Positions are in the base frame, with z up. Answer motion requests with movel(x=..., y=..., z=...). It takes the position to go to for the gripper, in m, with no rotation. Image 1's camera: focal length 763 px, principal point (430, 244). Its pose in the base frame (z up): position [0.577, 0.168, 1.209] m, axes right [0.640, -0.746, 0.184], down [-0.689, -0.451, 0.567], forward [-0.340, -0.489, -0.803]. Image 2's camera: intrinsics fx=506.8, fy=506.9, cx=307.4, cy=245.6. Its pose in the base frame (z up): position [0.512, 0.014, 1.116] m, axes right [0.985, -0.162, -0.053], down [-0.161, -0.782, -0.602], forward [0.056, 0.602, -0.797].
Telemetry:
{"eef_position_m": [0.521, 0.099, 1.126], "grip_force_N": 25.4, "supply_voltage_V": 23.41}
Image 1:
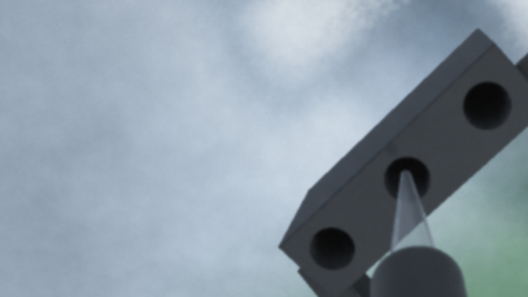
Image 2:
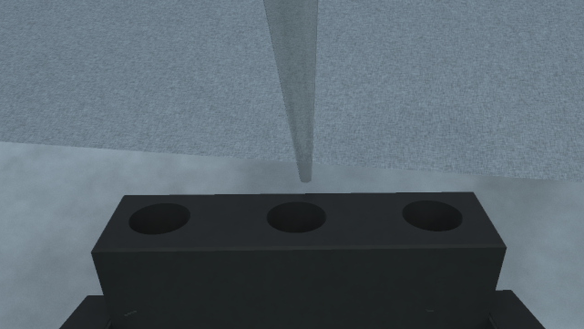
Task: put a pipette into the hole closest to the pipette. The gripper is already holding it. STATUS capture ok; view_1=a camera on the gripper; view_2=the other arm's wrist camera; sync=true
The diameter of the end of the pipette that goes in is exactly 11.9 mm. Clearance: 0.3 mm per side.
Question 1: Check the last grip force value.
25.4 N

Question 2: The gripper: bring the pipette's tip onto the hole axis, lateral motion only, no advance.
movel(x=0.519, y=0.097, z=1.127)

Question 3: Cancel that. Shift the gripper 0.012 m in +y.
movel(x=0.521, y=0.111, z=1.126)
